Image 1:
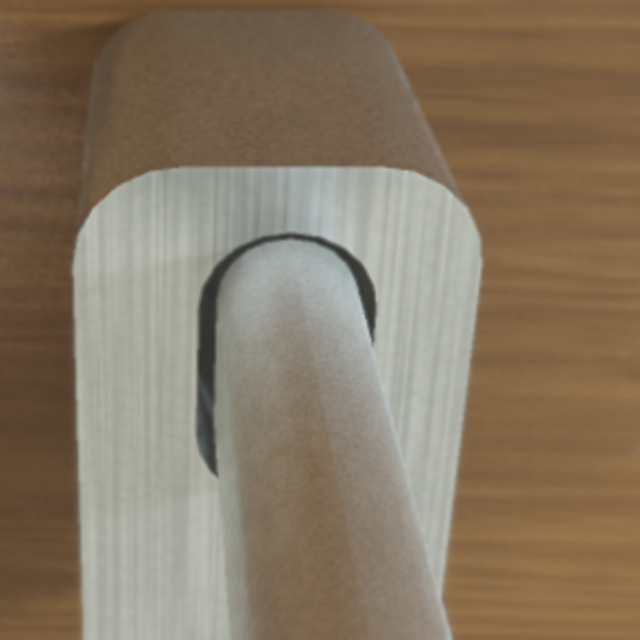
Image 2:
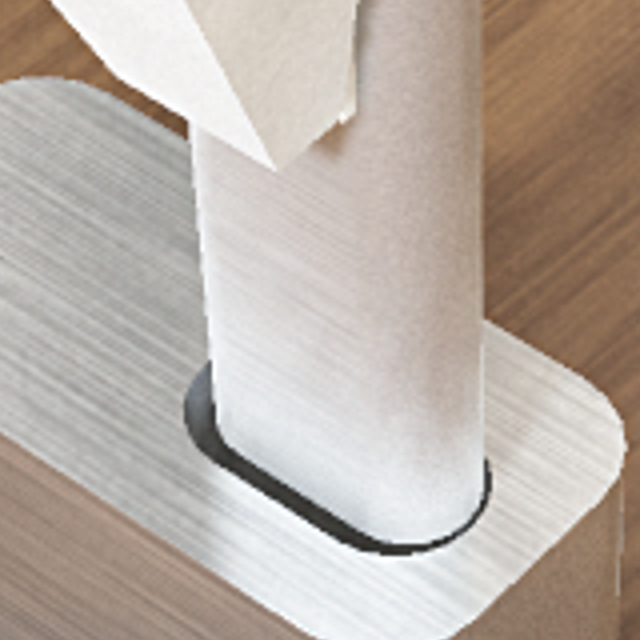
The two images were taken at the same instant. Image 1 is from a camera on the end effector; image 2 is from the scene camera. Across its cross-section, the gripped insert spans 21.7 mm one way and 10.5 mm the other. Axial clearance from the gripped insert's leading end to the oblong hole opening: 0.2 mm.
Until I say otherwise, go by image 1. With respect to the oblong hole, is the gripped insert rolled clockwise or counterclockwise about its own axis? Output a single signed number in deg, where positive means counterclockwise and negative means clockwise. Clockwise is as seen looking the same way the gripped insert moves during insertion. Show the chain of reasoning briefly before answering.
Across its tip, its midline runs from (215,362) to (352,362)
Matched to the oblong hole, that would run from (215,362) to (352,362)
So it's rolled about 0°
=> 0

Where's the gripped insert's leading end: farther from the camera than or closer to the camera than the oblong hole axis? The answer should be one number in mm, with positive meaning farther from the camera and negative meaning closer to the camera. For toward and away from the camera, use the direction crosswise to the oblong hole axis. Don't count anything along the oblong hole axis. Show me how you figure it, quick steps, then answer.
Image 1: tip at (283,362), oblong hole at (284,372)
Image 2: tip at (348,449), oblong hole at (336,444)
Let g be the gap along the axis, d the offset away from image 1's camera, and s the offset to the right in image 1
s ≈ 0.1 mm
In image 1 it looks -0.8 mm out along the axis: 0.59 g + 0.81 d = -0.8
In image 2 it looks 0.8 mm across the axis (right is positive): -0.84 d - 0.54 s = 0.8
Solving: g = 0.0 mm, d = -1.0 mm
=> -1.0

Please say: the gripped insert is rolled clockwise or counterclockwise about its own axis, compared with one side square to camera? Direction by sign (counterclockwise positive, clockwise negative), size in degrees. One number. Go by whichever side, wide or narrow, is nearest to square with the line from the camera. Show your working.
Across its tip, its midline runs from (215,362) to (352,362)
Square to the camera, that would run from (216,372) to (351,352)
So it's rolled about 10° clockwise
=> -10

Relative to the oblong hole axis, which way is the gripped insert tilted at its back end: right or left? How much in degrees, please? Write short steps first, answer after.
Tip at (283,362)
20 mm back along its center line: (313,547)
If it were straight, that would be at (314,547)
The difference has a component of 0.3 px left
At about 15.87 px/mm, that's 0.3 / 15.87 = 0.0 mm
Its back end leans asin(0.0 / 20) = 0° that way
=> 0 degrees

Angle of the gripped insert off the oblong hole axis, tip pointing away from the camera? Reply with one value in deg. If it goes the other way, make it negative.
0

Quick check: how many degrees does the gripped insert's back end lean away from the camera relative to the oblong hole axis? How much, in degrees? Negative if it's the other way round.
0

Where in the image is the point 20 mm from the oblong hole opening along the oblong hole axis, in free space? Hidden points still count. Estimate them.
(314,558)

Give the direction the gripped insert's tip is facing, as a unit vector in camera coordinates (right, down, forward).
[0.00, -0.42, 0.91]

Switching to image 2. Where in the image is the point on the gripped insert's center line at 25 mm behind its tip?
(335,191)

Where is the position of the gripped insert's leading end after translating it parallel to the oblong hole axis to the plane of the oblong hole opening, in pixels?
(348,451)

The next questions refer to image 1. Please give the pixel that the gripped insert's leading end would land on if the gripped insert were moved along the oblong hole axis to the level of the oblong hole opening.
(283,360)

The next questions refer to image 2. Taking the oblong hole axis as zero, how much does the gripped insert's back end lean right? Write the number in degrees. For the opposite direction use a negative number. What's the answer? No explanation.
0

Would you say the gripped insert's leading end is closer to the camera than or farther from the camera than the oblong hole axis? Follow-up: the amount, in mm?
closer, 0.7 mm

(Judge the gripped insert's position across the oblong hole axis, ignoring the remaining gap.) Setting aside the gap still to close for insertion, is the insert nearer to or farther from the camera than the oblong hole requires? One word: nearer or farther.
nearer
